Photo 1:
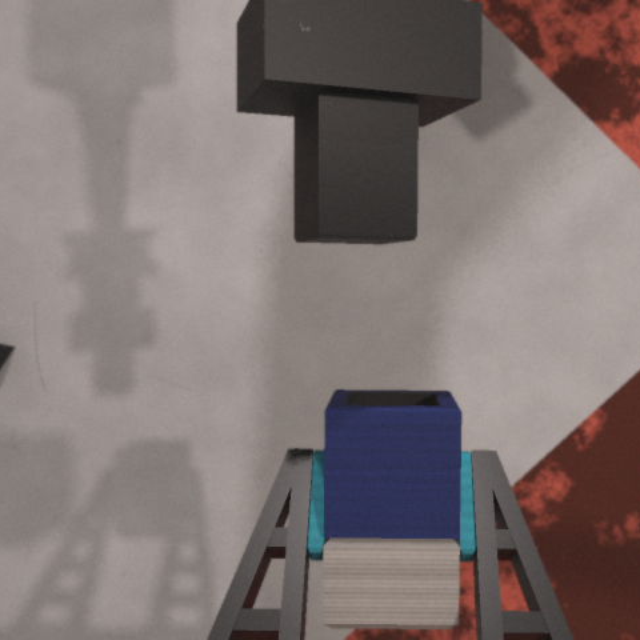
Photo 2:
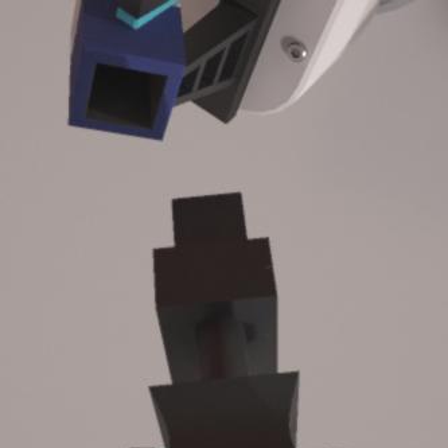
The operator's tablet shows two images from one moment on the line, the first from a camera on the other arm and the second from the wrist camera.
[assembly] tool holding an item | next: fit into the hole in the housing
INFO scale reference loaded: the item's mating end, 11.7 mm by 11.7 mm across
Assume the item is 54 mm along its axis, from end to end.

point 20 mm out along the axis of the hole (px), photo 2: [127, 180]
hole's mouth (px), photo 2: [125, 98]
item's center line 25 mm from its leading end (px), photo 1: [354, 27]

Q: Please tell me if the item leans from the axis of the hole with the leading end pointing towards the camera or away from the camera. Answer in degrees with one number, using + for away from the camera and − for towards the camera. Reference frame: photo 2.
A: 0
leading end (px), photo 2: [208, 217]
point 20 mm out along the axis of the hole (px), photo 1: [394, 253]
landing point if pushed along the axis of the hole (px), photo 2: [200, 133]
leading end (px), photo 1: [353, 241]
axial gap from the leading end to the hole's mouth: 20.9 mm

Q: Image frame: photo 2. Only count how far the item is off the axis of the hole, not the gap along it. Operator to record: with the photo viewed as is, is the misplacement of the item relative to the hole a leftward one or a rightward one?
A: Rightward
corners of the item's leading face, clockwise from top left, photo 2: [172, 198], [239, 191], [242, 235], [179, 241]
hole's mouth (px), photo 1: [392, 398]

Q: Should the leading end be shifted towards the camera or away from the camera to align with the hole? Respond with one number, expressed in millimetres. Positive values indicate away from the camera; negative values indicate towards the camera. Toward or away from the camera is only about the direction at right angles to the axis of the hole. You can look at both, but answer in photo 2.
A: -9.0

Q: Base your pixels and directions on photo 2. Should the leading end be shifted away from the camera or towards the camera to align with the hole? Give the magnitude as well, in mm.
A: towards, 9.0 mm
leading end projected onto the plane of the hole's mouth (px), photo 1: [351, 416]
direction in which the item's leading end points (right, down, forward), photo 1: [-0.01, 1.00, 0.05]
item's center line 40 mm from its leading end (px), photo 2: [229, 426]

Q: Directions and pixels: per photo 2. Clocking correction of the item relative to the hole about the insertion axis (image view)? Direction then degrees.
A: CW 20 deg

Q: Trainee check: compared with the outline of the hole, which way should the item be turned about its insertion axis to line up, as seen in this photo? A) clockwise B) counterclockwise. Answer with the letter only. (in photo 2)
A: A

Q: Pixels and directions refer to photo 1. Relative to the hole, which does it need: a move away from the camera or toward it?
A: away

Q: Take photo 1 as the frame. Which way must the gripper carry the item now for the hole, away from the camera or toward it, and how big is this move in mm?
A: Away from the camera, 14.9 mm.

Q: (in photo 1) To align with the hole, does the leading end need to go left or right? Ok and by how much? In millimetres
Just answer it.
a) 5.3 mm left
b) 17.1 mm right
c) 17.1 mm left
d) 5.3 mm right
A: d
